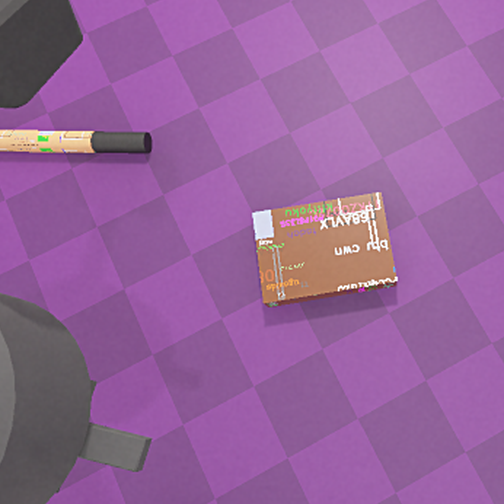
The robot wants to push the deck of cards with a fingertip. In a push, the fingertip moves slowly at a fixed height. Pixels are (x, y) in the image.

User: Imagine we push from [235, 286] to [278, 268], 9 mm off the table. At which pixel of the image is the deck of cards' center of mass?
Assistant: [324, 249]

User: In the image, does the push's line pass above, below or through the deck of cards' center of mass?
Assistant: Through it

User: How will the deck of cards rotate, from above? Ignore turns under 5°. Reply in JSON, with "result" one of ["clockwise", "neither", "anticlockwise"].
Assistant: {"result": "neither"}
